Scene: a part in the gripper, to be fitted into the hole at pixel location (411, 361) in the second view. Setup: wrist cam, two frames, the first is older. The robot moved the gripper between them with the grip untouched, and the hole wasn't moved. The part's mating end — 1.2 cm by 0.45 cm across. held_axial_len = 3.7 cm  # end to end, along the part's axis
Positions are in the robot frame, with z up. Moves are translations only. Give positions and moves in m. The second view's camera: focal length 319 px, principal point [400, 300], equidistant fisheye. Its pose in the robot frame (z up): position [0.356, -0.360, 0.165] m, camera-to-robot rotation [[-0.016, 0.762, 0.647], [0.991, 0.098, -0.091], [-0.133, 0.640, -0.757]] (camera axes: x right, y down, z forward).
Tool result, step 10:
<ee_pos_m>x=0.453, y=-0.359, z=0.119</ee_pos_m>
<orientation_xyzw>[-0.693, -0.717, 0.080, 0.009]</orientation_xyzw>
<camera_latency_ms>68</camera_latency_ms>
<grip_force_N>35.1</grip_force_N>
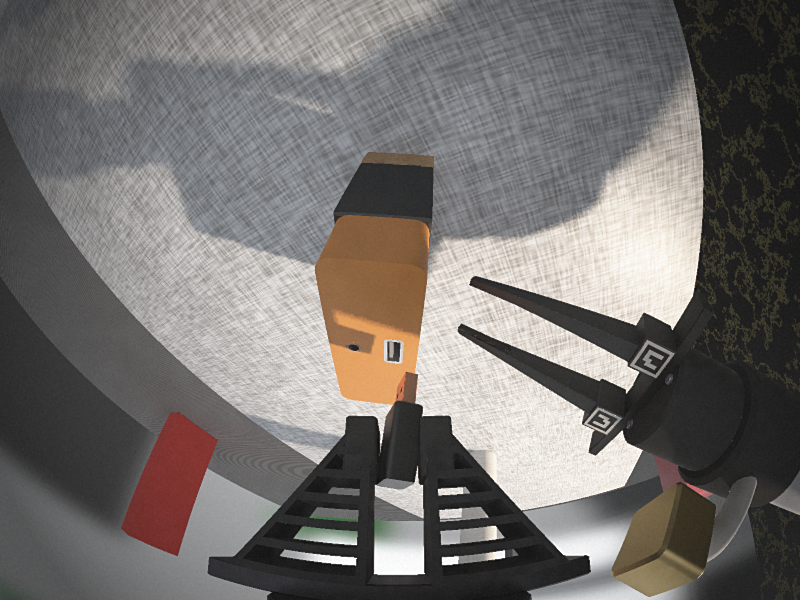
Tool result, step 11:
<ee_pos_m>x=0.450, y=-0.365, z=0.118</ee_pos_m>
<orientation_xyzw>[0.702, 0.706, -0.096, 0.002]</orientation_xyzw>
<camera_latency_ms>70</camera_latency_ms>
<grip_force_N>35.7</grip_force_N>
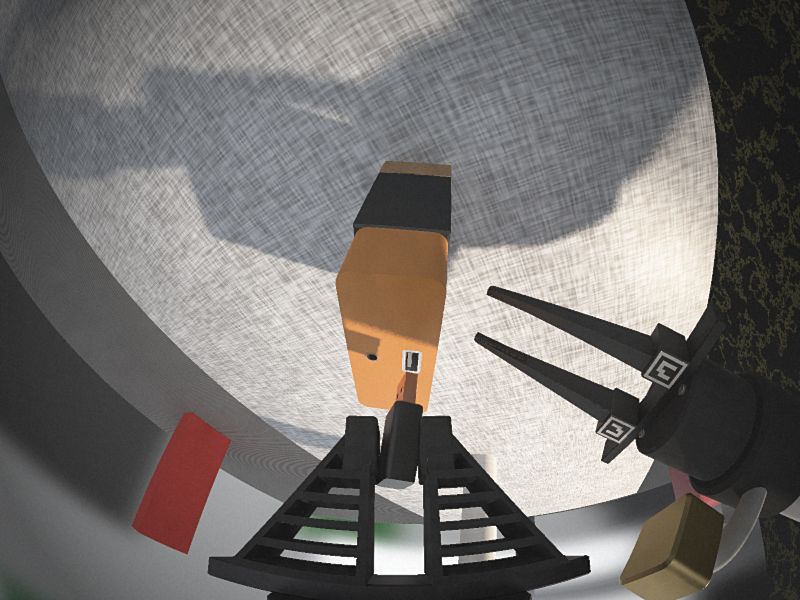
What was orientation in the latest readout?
[0.702, 0.706, -0.096, 0.002]
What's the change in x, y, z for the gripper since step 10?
x=-0.003, y=-0.006, z=-0.001
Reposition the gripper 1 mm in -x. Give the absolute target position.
x=0.449, y=-0.365, z=0.118
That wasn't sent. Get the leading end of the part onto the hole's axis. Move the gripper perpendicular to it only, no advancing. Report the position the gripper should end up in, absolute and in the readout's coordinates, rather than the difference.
x=0.452, y=-0.365, z=0.118
